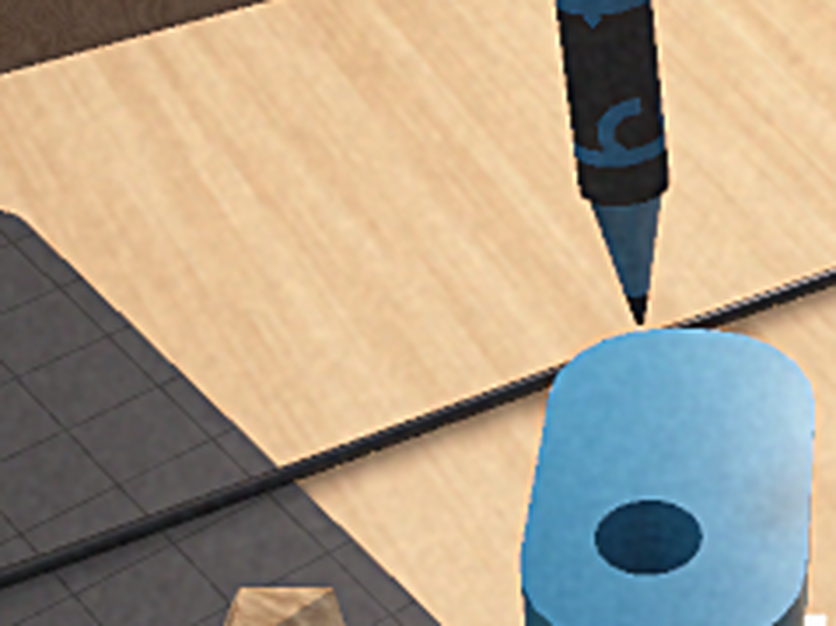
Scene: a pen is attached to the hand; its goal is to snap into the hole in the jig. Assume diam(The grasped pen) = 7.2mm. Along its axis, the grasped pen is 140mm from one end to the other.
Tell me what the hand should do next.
Tilt the pen's tail end 4° right and 10° closer to the camera, pivoting on its bottom. Then slide it straight in.
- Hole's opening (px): [648, 537]
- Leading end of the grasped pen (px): [640, 323]
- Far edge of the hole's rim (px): [647, 500]
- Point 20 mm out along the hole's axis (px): [642, 364]
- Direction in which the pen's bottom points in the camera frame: [0.08, 0.79, 0.61]
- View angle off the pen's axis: 62°
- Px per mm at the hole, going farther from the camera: 7.8
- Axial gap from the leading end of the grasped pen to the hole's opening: 24.2 mm
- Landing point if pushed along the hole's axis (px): [647, 537]
